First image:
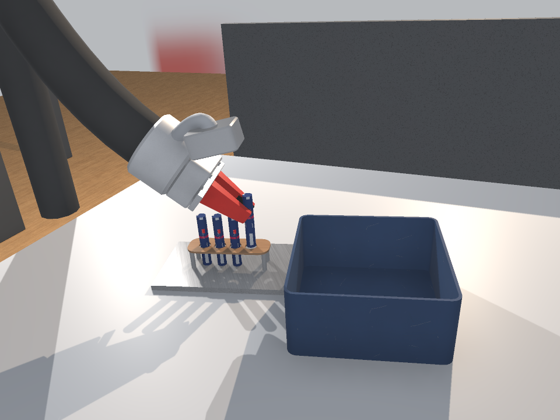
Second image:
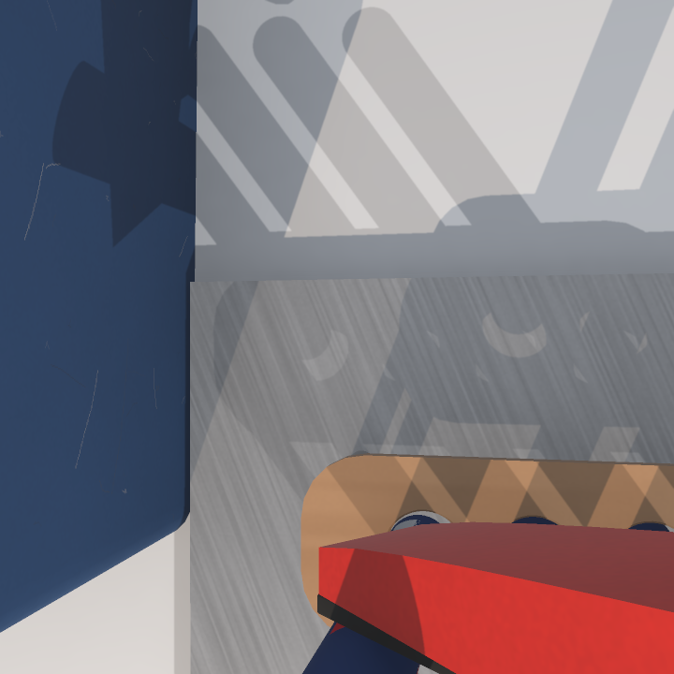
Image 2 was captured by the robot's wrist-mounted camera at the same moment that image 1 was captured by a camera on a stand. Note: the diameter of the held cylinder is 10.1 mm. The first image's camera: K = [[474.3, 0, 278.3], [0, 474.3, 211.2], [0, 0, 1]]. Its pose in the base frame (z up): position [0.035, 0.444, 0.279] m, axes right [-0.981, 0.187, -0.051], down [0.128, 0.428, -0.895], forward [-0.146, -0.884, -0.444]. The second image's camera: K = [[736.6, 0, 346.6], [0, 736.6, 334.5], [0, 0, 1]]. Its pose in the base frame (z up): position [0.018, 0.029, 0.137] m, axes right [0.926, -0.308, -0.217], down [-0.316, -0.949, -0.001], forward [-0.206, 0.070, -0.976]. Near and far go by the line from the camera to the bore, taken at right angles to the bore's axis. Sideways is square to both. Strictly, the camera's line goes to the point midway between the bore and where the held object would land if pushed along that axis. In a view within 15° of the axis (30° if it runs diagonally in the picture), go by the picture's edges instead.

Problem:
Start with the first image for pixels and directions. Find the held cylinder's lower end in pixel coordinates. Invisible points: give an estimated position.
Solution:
[251, 245]
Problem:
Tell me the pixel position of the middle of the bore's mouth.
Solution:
[251, 245]
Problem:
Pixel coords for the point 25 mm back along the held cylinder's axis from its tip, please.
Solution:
[249, 224]
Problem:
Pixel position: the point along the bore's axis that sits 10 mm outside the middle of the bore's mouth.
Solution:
[250, 237]
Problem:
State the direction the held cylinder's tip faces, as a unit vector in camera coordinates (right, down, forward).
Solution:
[0.05, 0.90, 0.44]
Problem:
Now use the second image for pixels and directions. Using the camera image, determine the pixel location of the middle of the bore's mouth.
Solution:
[424, 550]
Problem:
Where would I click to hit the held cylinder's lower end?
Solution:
[419, 546]
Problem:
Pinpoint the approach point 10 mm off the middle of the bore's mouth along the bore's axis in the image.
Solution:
[416, 570]
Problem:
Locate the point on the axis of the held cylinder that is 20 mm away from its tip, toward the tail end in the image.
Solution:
[400, 589]
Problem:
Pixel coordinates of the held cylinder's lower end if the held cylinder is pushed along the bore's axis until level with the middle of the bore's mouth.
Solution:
[420, 544]
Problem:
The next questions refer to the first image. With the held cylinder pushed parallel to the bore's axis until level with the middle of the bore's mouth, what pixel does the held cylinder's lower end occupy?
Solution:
[251, 246]
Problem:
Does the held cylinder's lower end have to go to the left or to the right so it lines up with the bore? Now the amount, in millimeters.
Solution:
left, 0.5 mm
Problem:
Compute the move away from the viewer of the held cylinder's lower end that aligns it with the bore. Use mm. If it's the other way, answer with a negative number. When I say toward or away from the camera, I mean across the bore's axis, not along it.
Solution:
1.1
